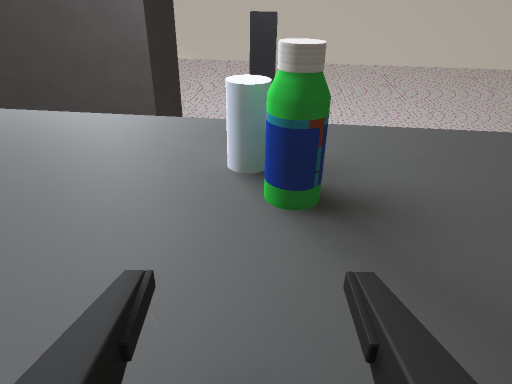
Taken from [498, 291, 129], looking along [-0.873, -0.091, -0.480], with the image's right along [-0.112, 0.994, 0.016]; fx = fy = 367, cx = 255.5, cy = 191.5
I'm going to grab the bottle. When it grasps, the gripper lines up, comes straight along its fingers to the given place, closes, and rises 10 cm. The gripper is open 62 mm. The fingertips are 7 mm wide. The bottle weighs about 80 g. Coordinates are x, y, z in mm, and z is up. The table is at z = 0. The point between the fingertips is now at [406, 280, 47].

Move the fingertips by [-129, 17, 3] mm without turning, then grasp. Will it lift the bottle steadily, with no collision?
No.
